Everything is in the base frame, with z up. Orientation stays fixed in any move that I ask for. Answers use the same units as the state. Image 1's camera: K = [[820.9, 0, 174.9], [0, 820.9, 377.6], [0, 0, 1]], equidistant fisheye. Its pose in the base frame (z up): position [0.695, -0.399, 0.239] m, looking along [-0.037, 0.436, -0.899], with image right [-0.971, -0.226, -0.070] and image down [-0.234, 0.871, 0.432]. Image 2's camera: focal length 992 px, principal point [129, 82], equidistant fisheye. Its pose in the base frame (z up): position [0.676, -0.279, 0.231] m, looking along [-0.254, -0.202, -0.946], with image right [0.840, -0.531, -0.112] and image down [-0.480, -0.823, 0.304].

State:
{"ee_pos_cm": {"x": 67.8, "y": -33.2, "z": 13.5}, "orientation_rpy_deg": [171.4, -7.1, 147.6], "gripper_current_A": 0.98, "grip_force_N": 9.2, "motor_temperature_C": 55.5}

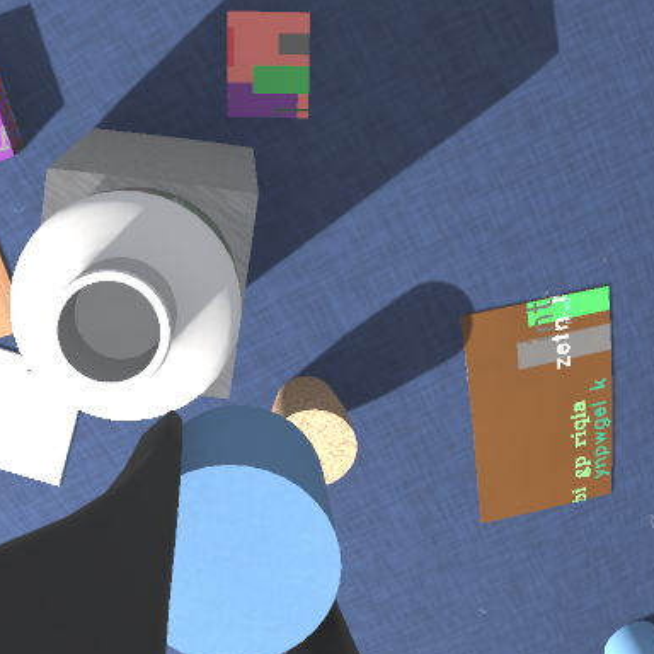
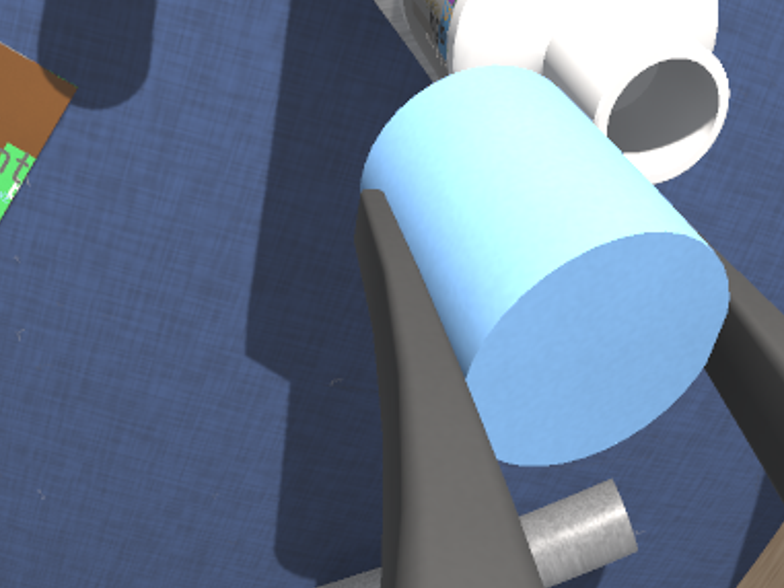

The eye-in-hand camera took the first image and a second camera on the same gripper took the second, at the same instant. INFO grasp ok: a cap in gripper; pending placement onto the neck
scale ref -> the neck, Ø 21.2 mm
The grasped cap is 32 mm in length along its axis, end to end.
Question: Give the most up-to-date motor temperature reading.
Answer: 55.5 C
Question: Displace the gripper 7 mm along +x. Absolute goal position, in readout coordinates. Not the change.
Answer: {"x": 68.5, "y": -33.2, "z": 13.5}
